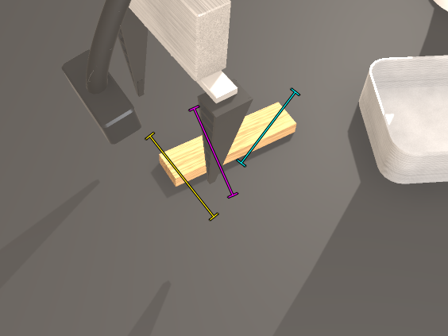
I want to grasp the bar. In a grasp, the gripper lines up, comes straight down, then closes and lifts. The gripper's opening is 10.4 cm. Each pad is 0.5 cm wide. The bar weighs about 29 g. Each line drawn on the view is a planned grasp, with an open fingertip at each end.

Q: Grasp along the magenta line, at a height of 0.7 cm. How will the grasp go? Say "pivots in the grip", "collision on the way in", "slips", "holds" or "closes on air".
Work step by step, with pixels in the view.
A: Open fingertips: [194, 108] and [232, 195]
Way in: clear.
The fingers overlap it by 0.5 cm from their tips.
Width at the pads: 3.1 cm
Once gripped, the pads press on it about 10° from head-on.
Weight: about 29 g
Center of mass: [229, 142], 1.8 cm horizontally from the middle of where it's gripped
The pads can hold that.
Answer: holds
